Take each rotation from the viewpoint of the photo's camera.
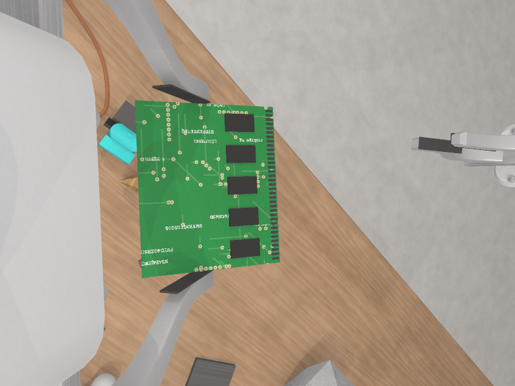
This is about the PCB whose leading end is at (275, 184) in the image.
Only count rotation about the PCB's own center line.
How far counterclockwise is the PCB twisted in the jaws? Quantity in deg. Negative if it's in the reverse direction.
5
